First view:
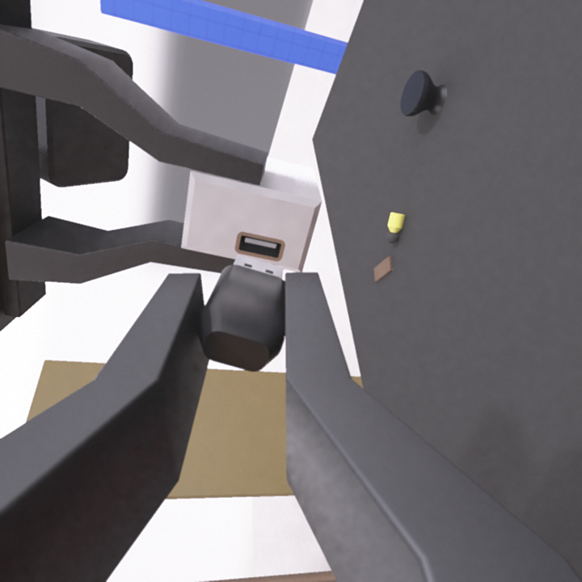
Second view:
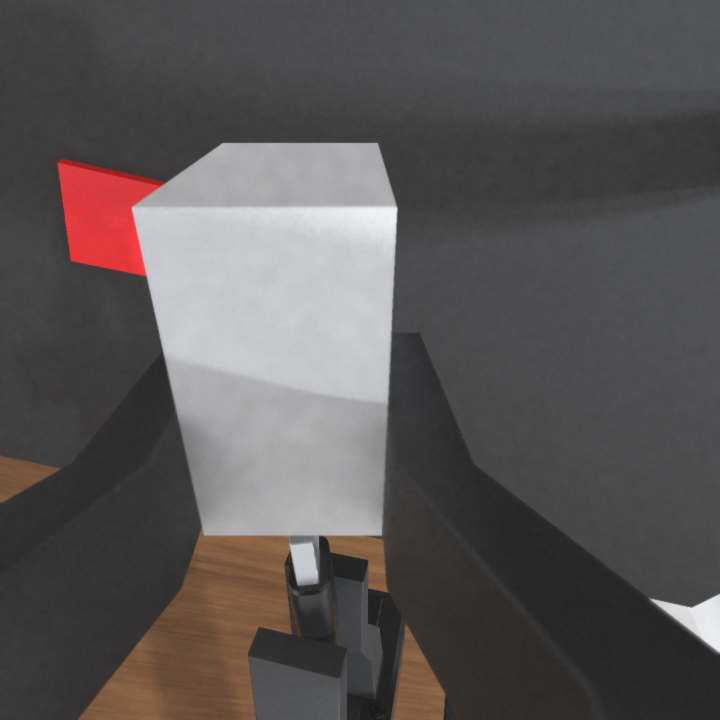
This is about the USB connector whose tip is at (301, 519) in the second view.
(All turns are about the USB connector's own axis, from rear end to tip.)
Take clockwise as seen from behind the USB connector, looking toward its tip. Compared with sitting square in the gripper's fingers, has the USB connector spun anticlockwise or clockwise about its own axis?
Clockwise

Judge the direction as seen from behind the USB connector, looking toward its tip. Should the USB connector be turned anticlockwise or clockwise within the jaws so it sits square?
Anticlockwise

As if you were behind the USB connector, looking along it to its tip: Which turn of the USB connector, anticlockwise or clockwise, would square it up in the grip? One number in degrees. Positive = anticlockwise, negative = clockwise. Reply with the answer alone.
17.2

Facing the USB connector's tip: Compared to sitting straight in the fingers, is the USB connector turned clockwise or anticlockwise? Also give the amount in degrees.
Anticlockwise, 17.2°

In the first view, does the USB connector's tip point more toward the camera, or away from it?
Away
